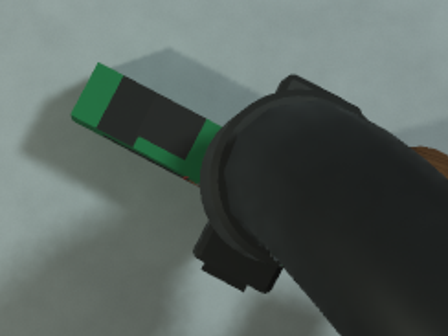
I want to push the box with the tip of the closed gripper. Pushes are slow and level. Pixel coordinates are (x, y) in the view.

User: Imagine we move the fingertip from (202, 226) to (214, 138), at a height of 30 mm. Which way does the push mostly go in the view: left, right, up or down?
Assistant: up

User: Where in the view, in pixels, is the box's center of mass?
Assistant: (154, 129)

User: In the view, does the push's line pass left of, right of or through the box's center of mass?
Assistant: Right of it

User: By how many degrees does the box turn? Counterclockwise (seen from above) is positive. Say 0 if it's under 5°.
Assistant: 39
